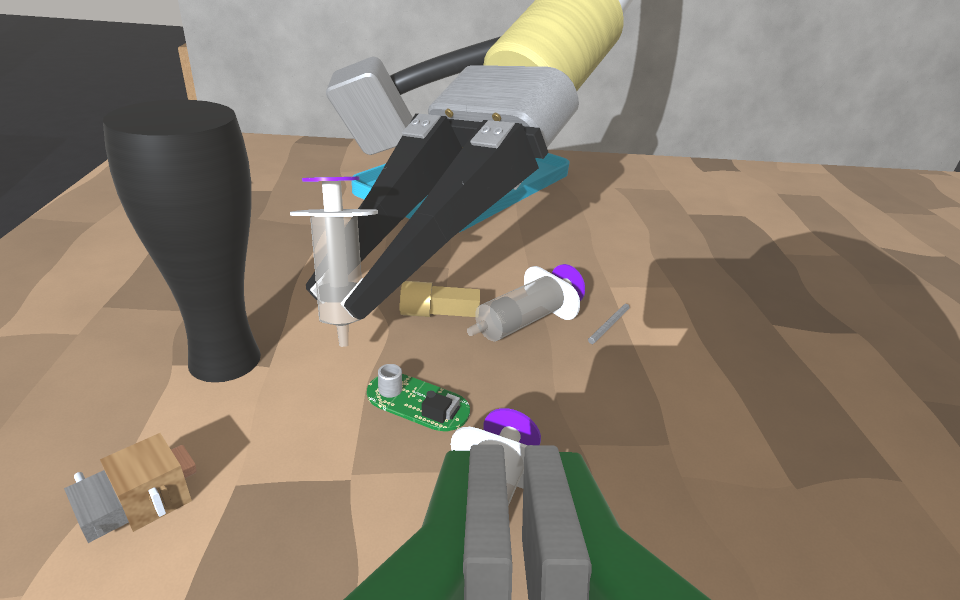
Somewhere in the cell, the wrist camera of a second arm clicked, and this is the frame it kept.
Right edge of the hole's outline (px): (399, 370)
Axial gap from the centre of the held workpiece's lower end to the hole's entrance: 2 mm
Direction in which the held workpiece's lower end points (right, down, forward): [0.02, 0.98, 0.22]
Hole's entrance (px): (389, 370)
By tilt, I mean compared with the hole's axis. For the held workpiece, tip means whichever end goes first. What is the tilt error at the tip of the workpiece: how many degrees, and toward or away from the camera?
21.7° toward the camera
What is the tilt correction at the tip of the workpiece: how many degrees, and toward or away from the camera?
21.7° away from the camera
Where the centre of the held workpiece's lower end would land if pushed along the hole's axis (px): (344, 348)
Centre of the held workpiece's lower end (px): (344, 345)
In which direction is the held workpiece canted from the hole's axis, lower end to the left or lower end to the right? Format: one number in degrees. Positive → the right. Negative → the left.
1.3
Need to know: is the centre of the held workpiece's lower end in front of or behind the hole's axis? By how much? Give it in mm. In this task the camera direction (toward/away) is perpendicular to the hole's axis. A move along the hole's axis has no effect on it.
19 mm behind
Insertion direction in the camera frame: [-0.07, 0.83, 0.55]
